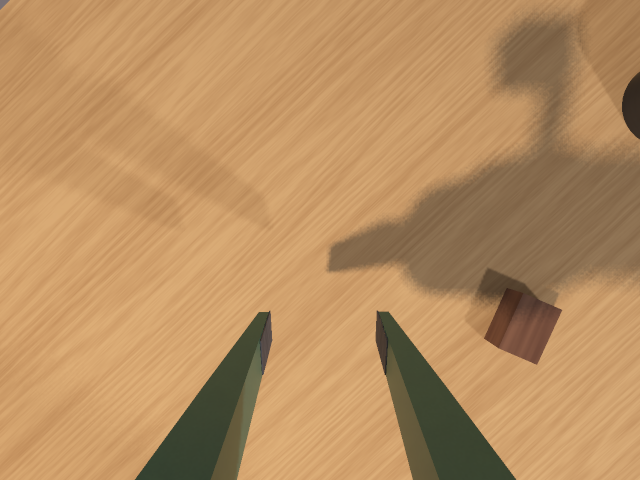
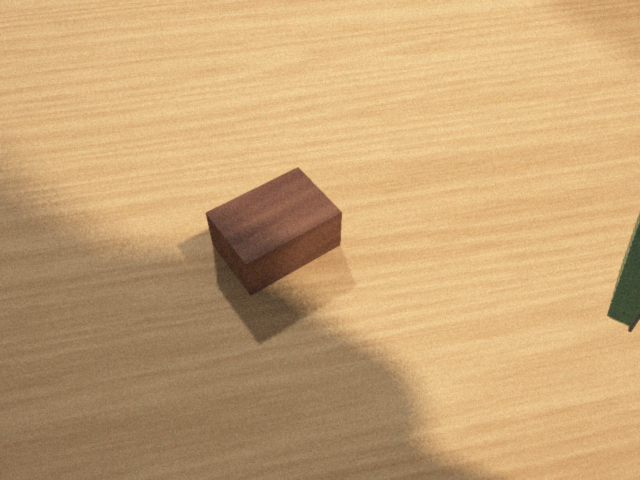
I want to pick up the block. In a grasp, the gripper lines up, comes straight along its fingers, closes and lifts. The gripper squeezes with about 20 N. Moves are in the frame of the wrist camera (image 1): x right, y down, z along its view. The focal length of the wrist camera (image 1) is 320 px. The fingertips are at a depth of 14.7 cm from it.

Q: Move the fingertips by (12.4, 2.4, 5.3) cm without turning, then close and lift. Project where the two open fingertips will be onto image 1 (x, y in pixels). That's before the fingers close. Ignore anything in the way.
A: (482, 340) and (560, 340)

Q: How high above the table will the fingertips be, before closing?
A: 1.2 cm

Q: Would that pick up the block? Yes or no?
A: Yes
